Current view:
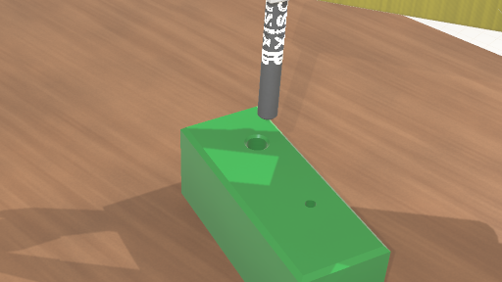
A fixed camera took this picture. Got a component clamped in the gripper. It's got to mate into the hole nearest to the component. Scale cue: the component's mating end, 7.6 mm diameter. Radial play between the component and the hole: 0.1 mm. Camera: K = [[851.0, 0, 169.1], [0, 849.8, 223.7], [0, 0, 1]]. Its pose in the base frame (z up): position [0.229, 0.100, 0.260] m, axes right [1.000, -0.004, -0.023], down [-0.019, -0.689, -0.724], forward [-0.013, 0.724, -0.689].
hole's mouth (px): [257, 142]
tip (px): [267, 115]
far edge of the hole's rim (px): [257, 136]
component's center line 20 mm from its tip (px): [271, 67]
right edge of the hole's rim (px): [267, 142]
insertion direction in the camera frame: [0.02, 0.72, 0.69]
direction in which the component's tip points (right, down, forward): [0.00, 0.80, 0.60]
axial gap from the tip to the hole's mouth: 7.2 mm
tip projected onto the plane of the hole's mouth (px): [266, 131]
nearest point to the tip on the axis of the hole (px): [258, 127]
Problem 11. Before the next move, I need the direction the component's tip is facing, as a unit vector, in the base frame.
[-0.03, -0.11, -0.99]
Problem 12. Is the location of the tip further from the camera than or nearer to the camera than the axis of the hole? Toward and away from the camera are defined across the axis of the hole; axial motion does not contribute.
further
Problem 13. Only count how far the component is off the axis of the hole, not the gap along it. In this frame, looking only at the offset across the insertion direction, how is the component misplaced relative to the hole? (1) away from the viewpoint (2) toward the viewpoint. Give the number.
1
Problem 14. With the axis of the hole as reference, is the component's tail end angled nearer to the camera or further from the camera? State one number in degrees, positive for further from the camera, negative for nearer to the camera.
+6.7
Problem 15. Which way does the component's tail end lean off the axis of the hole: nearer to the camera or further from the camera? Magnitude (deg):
further, 6.7°
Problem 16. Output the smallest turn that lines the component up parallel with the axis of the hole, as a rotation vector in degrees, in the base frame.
[7, -2, 0]
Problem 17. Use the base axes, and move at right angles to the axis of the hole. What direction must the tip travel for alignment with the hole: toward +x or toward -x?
-x
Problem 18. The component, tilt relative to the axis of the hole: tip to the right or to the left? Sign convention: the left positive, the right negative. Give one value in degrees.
+0.7
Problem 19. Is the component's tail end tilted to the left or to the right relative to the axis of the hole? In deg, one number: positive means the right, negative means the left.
+0.7
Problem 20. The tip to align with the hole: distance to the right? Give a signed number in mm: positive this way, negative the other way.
-3.2
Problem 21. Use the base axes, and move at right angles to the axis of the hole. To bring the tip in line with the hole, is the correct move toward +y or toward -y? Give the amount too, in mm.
-y, 6.9 mm
